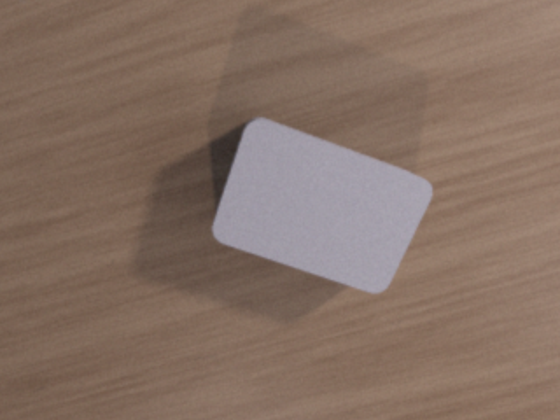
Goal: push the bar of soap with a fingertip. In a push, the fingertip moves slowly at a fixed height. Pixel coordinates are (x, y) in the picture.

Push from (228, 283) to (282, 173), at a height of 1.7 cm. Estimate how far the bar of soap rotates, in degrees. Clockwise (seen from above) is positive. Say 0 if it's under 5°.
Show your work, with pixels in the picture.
In the picture, it goes mostly up.
The center of mass is at (317, 205).
The push's line passes left of the center of mass.
Pushing up, left of the center of mass, turns it clockwise.
Answer: 38
